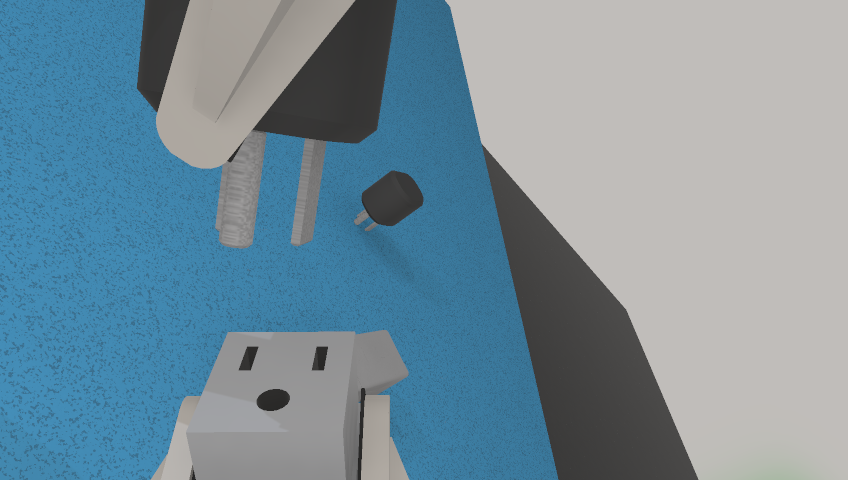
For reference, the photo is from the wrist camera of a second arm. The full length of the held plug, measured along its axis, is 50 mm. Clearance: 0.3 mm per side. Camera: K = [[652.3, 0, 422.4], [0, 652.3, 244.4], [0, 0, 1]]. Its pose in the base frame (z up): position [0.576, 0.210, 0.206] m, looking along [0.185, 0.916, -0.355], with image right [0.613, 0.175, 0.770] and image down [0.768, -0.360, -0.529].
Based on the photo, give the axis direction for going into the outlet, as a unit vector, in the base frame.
[0.76, 0.11, -0.64]
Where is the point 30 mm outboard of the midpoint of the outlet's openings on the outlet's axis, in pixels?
(261, 218)
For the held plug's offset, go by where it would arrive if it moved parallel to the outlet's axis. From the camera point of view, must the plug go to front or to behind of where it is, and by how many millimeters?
To front, 2 mm
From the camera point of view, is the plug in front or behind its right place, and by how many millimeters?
Behind, 2 mm
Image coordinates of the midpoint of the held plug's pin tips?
(251, 240)
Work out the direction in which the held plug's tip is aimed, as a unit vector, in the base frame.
[0.67, -0.24, -0.70]
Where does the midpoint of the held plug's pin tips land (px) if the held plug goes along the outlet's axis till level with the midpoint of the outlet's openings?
(268, 371)
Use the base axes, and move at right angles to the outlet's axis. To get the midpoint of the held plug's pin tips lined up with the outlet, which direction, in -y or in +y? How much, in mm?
1 mm -y
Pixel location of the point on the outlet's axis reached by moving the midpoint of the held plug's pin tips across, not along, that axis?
(264, 244)
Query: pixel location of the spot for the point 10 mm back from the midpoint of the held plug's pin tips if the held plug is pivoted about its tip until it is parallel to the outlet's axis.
(244, 180)
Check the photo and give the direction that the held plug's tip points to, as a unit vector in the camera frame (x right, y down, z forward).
[-0.17, 0.97, 0.16]
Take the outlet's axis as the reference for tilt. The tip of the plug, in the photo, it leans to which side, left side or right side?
left
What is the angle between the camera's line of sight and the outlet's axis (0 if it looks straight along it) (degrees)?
52
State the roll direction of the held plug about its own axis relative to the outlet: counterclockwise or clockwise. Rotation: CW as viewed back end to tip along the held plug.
Clockwise
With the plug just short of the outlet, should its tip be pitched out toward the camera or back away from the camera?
Back away from the camera
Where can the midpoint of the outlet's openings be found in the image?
(279, 376)
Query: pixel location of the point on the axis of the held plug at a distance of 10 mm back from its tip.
(259, 176)
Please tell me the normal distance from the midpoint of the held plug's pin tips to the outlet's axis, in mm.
3
